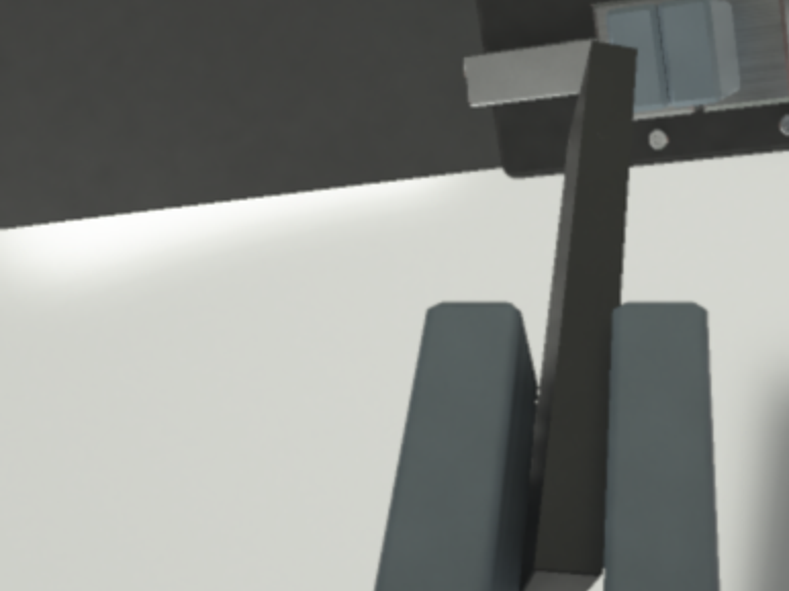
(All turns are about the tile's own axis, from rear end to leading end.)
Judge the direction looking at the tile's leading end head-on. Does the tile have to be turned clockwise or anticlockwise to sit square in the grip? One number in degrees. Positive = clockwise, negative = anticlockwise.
13

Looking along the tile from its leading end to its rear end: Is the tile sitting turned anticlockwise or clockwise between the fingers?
Anticlockwise

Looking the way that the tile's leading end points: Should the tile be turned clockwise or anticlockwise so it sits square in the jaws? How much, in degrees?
Anticlockwise, 13°

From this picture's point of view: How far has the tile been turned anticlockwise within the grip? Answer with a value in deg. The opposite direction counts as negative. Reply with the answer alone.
-13
